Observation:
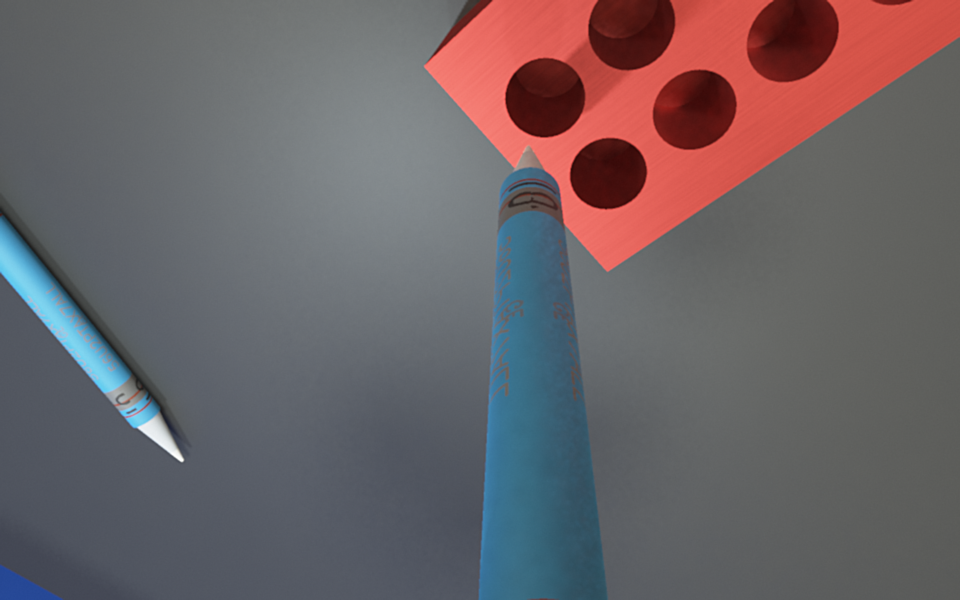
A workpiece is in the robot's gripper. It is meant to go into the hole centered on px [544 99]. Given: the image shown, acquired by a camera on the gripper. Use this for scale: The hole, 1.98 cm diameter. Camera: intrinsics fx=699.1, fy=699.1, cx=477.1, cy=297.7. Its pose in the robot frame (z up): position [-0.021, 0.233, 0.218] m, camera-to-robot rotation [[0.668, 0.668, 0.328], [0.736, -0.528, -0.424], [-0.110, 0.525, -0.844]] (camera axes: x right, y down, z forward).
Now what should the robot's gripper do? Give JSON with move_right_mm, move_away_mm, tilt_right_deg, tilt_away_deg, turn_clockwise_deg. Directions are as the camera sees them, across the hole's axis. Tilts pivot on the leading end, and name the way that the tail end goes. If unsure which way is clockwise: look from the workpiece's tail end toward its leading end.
{"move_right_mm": 2.5, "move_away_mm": -9.6, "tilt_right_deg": -4, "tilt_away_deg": -2, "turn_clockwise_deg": 0}

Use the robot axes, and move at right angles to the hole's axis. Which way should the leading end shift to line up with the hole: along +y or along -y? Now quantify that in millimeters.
+y, 9 mm

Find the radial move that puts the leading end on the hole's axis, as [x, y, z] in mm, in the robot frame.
[-4.8, 8.7, 0.0]

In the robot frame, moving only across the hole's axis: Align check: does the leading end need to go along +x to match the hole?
no

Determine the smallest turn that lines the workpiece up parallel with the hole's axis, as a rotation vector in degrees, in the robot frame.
[1, -4, 0]
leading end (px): x=528, y=147
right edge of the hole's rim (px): x=584, y=103
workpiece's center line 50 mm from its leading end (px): x=531, y=250
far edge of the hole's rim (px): x=539, y=137
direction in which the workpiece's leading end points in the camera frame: [0.05, -0.56, 0.83]

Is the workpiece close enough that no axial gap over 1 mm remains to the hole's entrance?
no
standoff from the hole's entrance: 9 mm
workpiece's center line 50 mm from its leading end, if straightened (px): x=515, y=241
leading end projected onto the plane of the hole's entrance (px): x=530, y=135
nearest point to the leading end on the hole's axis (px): x=543, y=109
